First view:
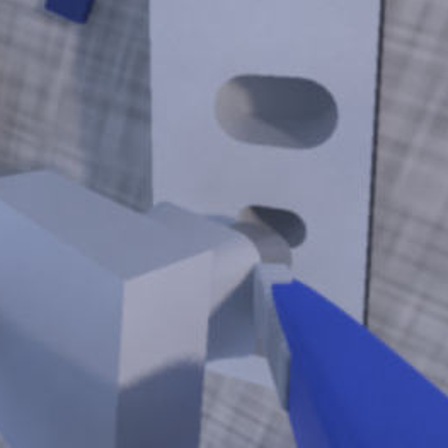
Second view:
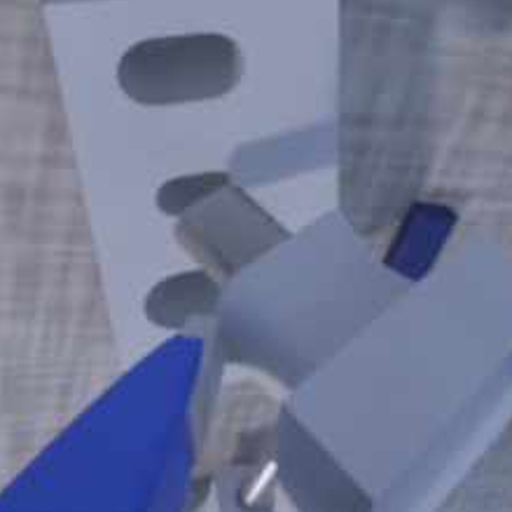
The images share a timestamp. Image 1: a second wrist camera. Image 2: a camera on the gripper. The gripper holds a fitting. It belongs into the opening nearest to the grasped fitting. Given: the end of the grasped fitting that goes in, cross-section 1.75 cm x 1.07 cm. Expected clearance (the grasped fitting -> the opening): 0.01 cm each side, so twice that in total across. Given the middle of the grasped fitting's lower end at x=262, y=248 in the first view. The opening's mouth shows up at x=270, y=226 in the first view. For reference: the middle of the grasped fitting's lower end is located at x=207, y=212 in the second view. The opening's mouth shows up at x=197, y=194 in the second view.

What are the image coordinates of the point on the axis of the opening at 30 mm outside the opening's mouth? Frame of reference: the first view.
x=258, y=296
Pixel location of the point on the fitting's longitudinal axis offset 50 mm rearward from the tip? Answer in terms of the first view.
x=108, y=309
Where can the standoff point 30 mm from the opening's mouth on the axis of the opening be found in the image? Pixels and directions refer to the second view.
x=214, y=293
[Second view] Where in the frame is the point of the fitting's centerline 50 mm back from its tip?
x=378, y=375
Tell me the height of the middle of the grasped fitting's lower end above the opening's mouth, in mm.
9 mm
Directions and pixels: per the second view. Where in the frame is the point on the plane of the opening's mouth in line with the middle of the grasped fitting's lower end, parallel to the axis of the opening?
x=202, y=187
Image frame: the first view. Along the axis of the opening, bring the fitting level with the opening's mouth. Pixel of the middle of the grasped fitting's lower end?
x=265, y=230
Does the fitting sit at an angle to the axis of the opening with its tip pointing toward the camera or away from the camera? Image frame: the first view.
away
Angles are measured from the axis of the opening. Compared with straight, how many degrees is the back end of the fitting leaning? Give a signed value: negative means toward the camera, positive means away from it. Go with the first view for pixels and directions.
-5°
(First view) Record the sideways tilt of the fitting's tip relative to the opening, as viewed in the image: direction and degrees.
Right, 29°
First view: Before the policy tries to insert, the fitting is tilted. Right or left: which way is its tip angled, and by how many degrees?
Right, 29 degrees
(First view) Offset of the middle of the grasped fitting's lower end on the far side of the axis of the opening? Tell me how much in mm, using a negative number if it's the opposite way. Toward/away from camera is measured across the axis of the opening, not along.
2
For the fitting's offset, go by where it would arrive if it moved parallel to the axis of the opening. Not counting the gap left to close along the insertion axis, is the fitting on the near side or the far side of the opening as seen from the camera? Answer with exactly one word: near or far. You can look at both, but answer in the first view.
far
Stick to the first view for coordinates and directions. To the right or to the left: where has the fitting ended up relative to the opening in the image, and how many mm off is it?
To the left, 1 mm
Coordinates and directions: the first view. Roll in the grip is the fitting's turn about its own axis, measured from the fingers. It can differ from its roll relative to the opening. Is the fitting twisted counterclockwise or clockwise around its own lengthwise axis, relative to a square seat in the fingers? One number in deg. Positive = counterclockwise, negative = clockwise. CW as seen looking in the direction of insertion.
-8
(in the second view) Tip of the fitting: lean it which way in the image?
Right
